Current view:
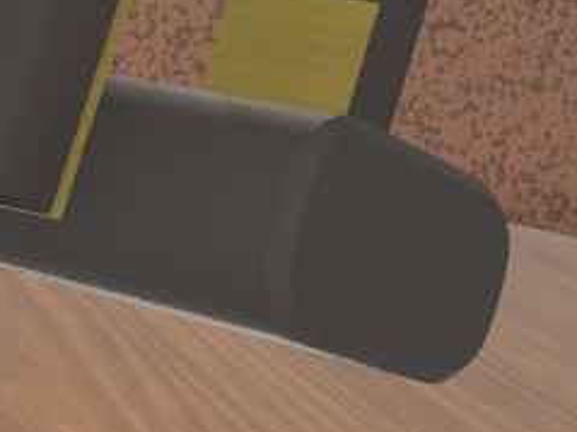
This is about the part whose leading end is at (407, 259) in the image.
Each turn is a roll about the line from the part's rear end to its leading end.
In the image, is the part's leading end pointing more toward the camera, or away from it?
toward
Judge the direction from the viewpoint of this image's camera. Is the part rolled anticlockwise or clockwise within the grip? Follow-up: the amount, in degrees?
4° anticlockwise
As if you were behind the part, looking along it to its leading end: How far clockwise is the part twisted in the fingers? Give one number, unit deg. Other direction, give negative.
4
